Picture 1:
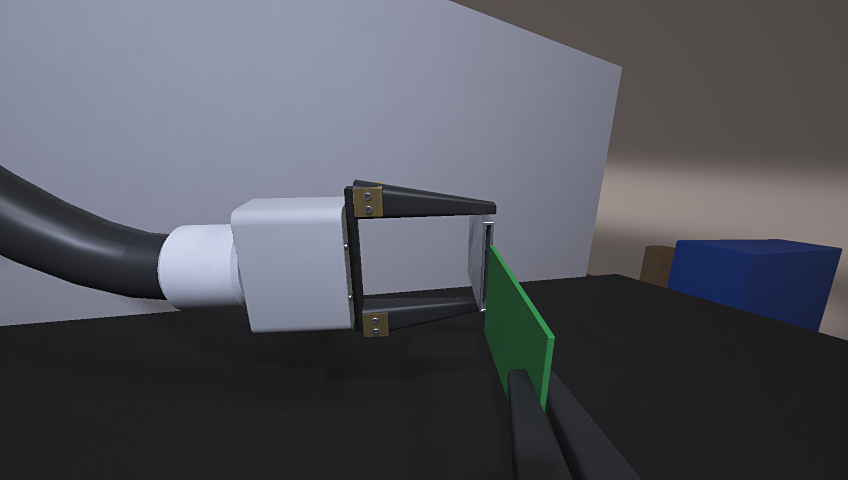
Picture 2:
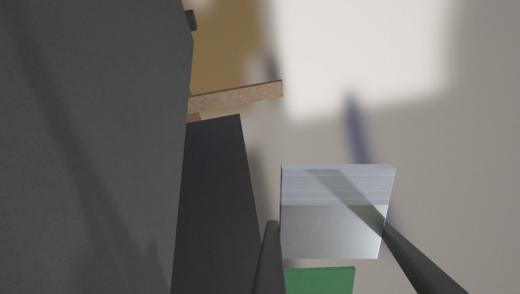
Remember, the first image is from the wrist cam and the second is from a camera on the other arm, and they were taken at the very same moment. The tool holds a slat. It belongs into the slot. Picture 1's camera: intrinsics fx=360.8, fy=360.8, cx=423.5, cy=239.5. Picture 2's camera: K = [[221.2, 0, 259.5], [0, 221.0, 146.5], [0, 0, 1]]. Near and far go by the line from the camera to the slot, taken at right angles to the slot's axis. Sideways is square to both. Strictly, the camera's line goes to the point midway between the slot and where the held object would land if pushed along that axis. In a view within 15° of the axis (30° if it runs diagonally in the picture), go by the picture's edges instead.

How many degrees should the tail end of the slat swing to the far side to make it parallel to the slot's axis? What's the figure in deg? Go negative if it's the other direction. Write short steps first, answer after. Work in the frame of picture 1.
Tip at (488, 290)
50 mm back along its center line: (509, 336)
If it were straight, that would be at (507, 339)
The difference has a component of 1.9 px to the near side
At about 1.81 px/mm, that's 1.9 / 1.81 = 1.0 mm
Its tail end leans asin(1.0 / 50) = 1° that way, so its tip points to the far side
So: 1

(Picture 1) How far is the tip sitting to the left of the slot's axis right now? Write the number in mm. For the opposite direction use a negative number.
3.5

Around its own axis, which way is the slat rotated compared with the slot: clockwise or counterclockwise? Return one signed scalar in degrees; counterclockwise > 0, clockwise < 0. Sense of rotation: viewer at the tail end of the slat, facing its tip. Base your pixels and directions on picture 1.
-1

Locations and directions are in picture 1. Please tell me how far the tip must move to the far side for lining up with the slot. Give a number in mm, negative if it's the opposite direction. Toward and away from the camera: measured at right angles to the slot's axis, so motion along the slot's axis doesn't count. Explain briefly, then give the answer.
Picture 1: tip at (488, 290), slot at (486, 269)
Picture 2: tip at (311, 268), slot at (326, 255)
Let g be the gap along the axis, d the offset away from picture 1's camera, and s the offset to the right in picture 1
s ≈ -3.5 mm
In picture 1 it looks 12.0 mm out along the axis: 0.44 g + 0.9 d + 0.02 s = 12.0
In picture 2 it looks 10.4 mm out along the axis: 0.74 g - 0.02 d - 0.67 s = 10.4
Solving: g = 11.1 mm, d = 8.0 mm
So: -8.0

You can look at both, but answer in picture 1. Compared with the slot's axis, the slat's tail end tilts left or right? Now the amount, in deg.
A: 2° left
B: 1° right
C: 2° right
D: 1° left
C

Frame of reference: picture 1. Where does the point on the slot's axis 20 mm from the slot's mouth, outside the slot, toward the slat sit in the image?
(492, 283)

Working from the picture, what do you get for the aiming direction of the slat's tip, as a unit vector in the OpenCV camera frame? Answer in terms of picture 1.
[-0.03, -0.30, 0.95]

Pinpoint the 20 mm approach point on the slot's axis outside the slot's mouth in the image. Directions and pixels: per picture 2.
(323, 279)

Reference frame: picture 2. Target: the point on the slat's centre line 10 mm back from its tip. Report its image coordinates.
(310, 280)

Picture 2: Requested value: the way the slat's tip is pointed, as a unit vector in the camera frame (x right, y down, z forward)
[-0.03, -0.94, -0.33]

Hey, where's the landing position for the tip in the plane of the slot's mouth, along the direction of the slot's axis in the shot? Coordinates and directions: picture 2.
(312, 255)

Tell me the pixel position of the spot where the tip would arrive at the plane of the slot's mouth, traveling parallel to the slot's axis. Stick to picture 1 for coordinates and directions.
(485, 282)
